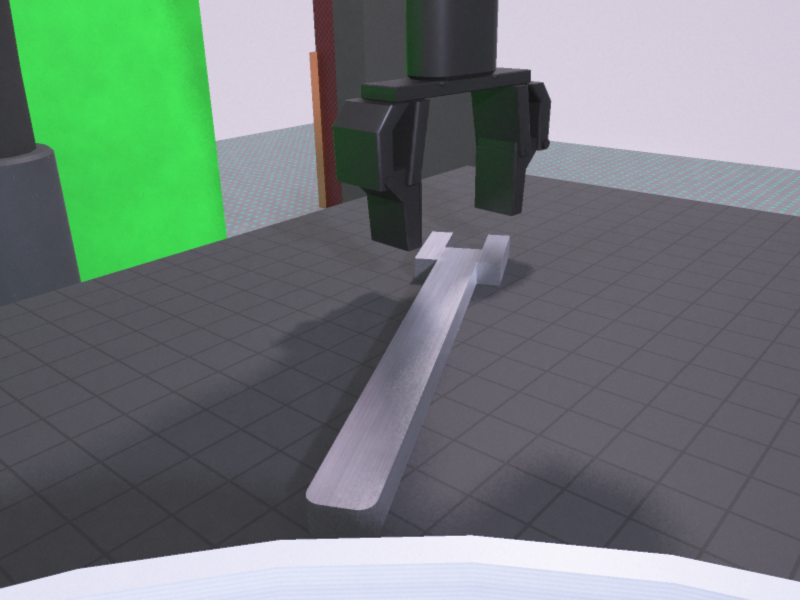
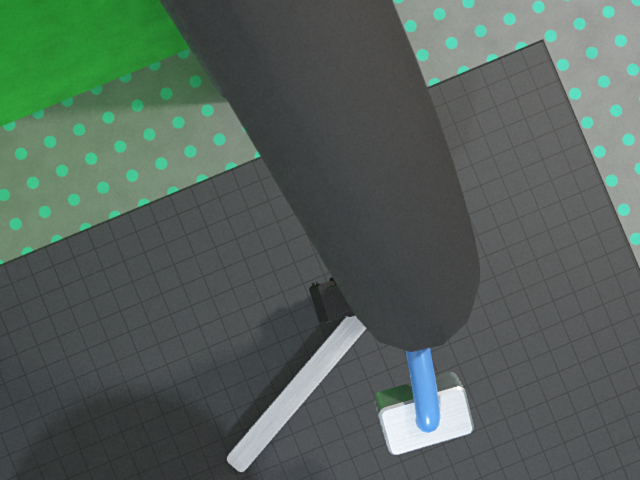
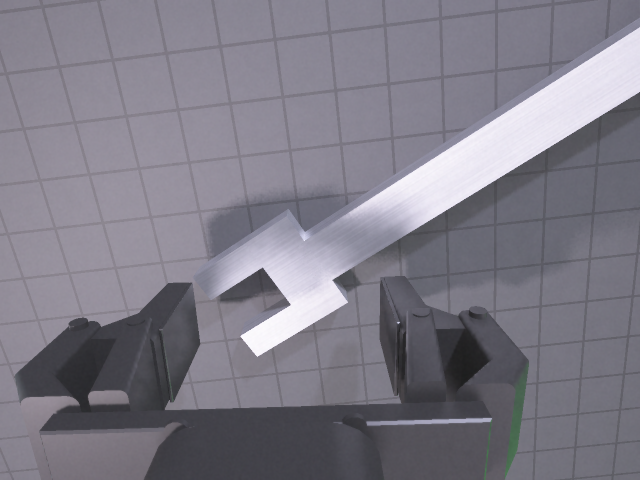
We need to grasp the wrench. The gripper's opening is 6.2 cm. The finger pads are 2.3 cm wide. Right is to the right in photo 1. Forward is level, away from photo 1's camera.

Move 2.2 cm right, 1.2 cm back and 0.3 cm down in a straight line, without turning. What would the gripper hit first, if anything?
Nothing
